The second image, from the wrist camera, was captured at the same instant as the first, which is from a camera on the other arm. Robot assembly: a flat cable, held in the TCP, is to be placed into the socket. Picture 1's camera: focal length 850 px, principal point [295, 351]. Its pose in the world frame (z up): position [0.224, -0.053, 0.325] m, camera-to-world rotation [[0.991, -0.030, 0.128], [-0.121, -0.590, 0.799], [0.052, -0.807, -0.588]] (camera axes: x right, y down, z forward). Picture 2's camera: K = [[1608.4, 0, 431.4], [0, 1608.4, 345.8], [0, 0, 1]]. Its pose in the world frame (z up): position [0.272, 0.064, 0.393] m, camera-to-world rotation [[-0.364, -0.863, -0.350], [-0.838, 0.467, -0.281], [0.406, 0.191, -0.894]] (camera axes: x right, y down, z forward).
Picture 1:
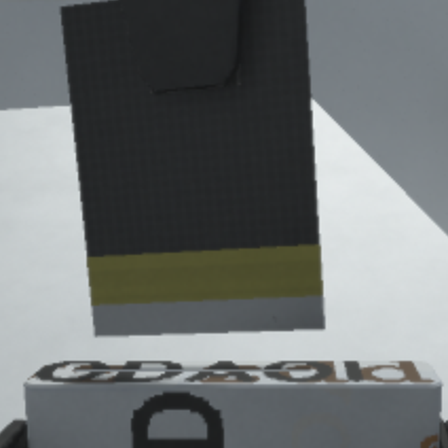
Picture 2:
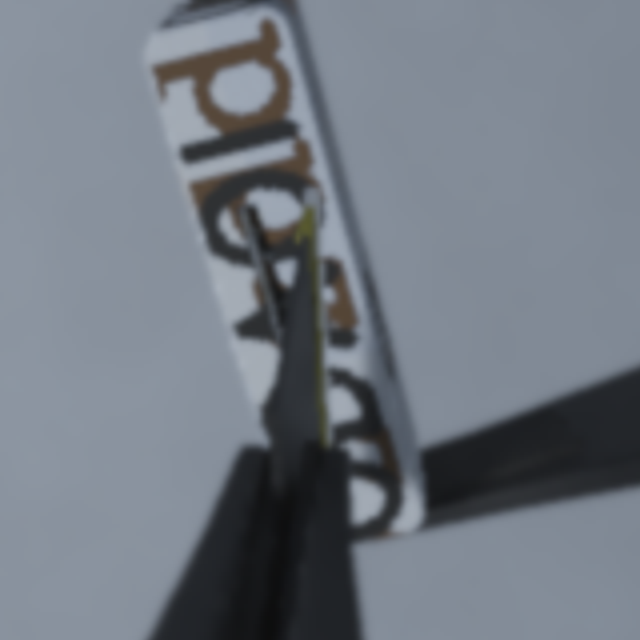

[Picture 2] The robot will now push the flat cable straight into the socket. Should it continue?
No. Swing the flat cable's back end 5 deg to the near side, pivoting on its leading end. Twist it 12 deg counterclockwise, as seen from its back end. Move the flat cable 2 mm left and 3 mm to the far side. Then slide it straight in.
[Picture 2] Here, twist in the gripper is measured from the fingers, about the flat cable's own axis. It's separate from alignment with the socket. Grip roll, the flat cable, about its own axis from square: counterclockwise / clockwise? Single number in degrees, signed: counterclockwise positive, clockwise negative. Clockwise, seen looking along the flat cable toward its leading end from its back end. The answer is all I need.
+2
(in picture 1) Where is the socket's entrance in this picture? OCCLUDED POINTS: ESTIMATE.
[190, 368]
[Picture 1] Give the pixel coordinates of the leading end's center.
[207, 332]
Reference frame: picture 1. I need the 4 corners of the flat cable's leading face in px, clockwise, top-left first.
[96, 337], [99, 335], [324, 328], [322, 329]
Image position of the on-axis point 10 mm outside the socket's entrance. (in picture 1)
[188, 291]
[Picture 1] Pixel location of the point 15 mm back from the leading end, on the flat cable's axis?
[196, 208]
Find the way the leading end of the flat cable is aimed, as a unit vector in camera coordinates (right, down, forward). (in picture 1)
[0.07, 0.98, 0.17]
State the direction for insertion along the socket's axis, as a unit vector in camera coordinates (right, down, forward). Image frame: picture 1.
[0.00, 0.97, 0.23]
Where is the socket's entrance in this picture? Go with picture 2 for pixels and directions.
[294, 362]
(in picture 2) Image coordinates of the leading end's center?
[321, 349]
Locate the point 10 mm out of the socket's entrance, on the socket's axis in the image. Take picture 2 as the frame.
[290, 405]
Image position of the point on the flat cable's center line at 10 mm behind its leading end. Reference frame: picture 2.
[314, 403]
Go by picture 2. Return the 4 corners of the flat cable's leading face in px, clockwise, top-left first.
[306, 191], [319, 190], [335, 494], [323, 494]
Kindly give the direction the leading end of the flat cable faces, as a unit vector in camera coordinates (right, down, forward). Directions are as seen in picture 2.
[-0.01, -0.43, 0.90]
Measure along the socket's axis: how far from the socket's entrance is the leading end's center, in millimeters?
5 mm
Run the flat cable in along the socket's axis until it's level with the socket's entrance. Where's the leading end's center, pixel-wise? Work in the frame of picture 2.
[322, 327]
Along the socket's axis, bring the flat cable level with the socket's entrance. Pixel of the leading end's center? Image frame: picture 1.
[208, 375]
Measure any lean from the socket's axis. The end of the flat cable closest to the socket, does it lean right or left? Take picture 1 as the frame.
It leans right.
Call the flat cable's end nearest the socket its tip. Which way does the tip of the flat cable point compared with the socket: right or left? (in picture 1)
Right
